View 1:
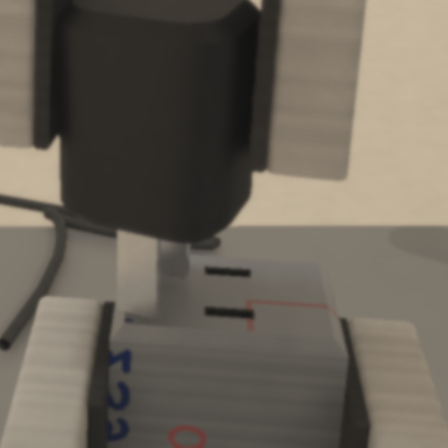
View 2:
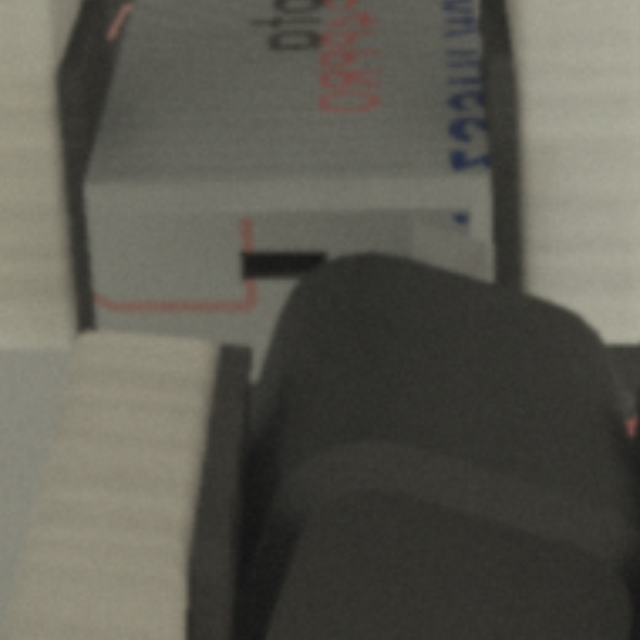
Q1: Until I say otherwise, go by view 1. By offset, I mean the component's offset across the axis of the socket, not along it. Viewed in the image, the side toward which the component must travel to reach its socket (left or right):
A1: Right

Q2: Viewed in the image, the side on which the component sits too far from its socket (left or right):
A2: Left

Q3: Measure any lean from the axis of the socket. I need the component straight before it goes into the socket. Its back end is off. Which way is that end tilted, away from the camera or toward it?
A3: Toward the camera.

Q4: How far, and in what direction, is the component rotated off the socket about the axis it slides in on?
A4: 20 degrees clockwise

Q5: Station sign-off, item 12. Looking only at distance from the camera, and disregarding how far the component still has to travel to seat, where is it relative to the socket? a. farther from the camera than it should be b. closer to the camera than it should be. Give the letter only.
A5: b

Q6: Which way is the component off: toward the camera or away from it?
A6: Toward the camera, 3 mm.

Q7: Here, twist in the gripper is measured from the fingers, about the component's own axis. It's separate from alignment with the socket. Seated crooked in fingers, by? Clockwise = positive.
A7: +14°

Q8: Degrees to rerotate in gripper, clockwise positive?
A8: -14°

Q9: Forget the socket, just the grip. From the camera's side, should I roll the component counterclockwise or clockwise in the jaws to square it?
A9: counterclockwise
